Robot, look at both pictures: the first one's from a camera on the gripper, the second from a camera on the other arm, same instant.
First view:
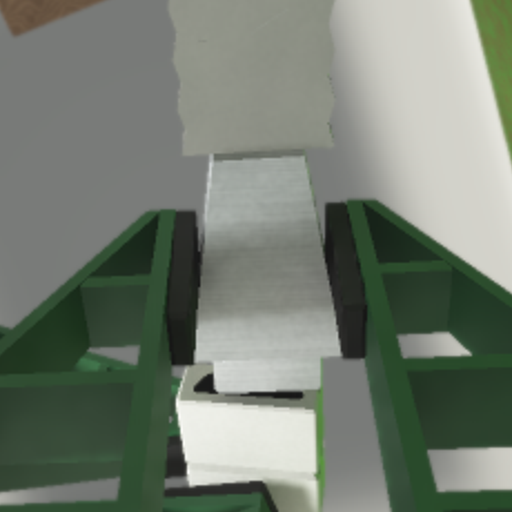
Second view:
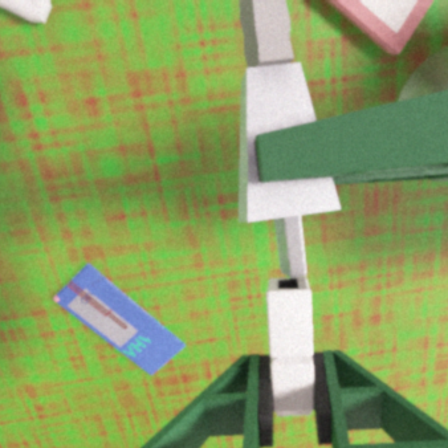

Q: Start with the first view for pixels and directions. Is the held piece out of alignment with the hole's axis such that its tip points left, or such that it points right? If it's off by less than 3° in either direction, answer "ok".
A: ok
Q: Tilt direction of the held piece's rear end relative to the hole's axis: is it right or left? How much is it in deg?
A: Right, 1°
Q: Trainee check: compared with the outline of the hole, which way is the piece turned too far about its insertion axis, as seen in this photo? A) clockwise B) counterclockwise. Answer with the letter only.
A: B
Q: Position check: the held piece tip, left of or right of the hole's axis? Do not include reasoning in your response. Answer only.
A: Right
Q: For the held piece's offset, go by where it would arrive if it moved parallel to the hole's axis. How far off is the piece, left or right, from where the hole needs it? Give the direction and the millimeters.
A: 2.5 mm right
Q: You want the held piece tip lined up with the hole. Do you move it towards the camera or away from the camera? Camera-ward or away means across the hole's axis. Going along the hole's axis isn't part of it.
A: Away
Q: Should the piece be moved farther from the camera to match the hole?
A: Yes
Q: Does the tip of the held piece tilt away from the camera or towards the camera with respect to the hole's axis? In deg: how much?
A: Towards, 4°
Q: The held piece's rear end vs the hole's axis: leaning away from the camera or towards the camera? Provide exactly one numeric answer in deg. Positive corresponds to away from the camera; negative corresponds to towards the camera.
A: 4
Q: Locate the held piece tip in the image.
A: (268,384)
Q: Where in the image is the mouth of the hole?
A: (249,385)
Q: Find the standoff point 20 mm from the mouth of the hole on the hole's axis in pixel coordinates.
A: (237,265)
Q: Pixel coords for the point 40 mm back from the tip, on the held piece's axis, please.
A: (255,93)
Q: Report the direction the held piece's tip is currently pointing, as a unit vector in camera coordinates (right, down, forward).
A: [0.08, 0.82, 0.56]
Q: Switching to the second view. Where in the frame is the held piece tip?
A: (292,273)
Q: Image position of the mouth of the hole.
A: (287,283)
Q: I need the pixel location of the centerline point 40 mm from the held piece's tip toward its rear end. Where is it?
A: (265,37)
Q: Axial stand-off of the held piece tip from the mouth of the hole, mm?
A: 1.4 mm
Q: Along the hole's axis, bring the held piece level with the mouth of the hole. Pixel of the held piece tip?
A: (292,281)
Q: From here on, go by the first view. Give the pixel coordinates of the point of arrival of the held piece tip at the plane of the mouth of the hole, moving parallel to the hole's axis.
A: (269,392)
